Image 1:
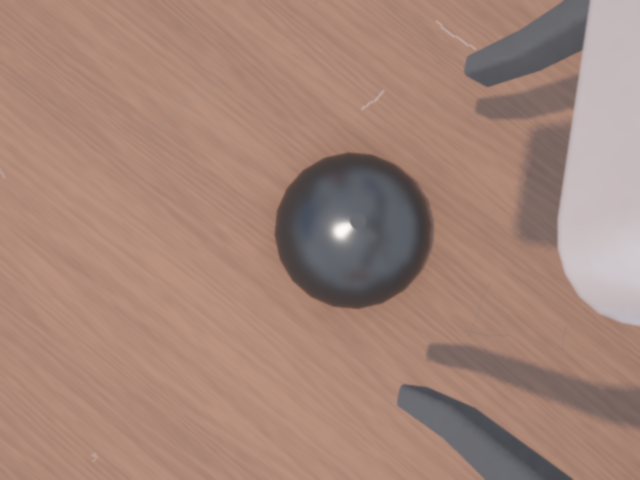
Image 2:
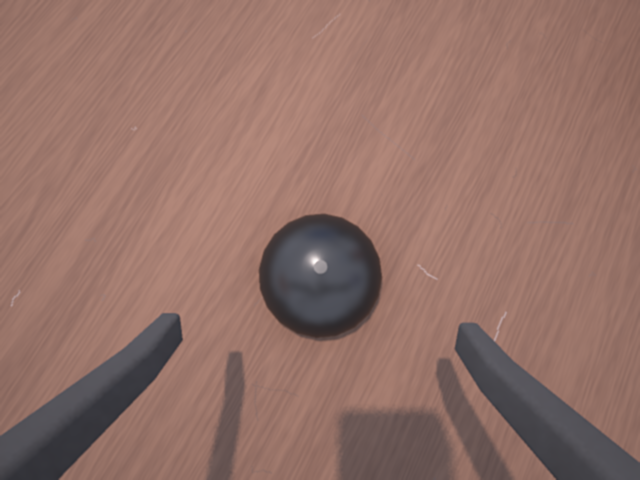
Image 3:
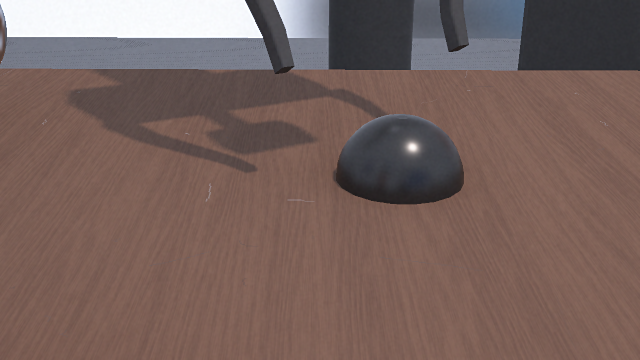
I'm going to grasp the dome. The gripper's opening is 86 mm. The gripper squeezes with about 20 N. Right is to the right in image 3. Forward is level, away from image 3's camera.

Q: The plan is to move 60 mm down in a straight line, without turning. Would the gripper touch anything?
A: Yes
